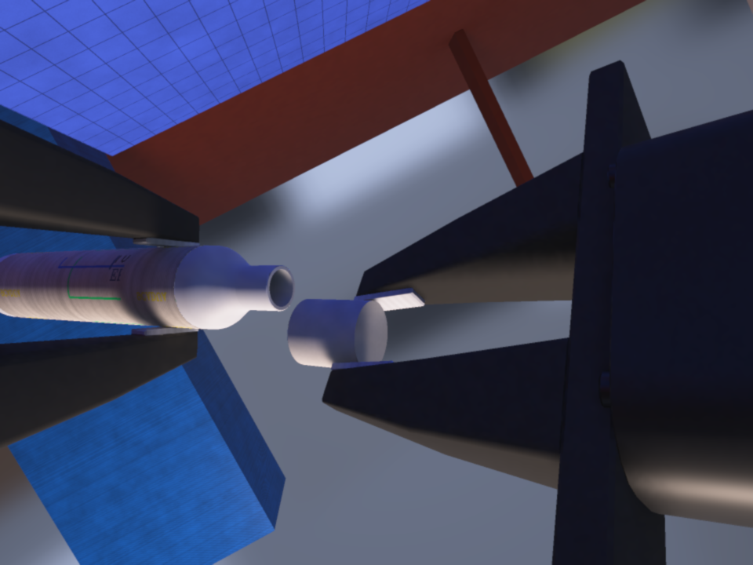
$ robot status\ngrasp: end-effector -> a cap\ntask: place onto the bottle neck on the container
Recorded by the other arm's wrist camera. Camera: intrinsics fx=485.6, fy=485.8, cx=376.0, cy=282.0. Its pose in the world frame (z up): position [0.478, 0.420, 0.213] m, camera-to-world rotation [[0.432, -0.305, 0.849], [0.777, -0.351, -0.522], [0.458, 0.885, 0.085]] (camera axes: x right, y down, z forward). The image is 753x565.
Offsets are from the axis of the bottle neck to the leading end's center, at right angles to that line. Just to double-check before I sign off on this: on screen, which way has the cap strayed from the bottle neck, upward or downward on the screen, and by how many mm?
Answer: Downward, 10 mm
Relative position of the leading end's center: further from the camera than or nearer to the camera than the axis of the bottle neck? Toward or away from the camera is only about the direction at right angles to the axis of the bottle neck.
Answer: further
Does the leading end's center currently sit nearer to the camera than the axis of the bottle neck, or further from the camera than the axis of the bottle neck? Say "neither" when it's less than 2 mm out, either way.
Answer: further
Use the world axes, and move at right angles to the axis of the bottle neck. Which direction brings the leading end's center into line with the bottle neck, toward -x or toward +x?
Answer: -x
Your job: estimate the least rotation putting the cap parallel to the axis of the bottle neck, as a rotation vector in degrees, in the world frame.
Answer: [0, 0, -1]
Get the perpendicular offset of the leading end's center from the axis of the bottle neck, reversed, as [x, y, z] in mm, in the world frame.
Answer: [-0.7, 4.0, -10.1]
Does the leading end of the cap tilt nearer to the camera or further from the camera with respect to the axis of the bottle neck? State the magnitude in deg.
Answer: 1° further
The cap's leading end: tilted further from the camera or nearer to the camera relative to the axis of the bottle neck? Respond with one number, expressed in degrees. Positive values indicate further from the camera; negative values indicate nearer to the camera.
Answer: 1
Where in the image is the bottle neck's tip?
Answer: [281, 288]
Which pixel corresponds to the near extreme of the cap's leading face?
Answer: [286, 332]
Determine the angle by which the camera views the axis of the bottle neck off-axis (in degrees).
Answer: 52
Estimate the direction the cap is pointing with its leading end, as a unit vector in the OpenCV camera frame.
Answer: [-0.89, -0.01, 0.46]
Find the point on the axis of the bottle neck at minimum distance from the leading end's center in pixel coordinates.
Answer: [296, 288]
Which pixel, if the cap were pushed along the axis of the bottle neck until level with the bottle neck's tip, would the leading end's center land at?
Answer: [292, 330]
